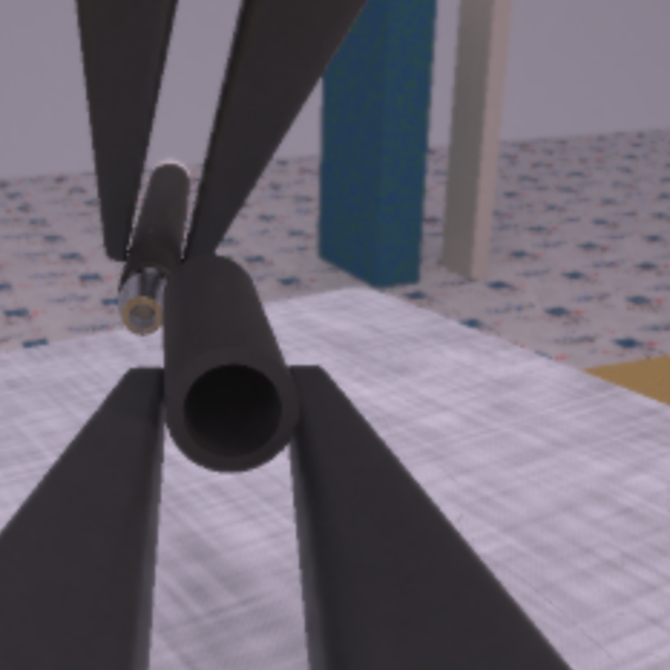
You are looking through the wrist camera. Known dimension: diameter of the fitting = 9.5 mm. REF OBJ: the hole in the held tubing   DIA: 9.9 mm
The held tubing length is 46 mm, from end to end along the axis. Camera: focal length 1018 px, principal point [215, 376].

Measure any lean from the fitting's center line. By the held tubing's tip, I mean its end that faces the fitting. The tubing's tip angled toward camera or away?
away
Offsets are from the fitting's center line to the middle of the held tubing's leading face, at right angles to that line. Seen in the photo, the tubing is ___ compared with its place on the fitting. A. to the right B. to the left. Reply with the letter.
A
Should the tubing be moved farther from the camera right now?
Yes
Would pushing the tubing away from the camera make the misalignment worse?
No
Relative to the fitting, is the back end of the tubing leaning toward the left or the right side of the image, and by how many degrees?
Toward the right side, 2.7 degrees
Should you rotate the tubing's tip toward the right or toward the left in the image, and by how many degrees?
Toward the right, 2.7°
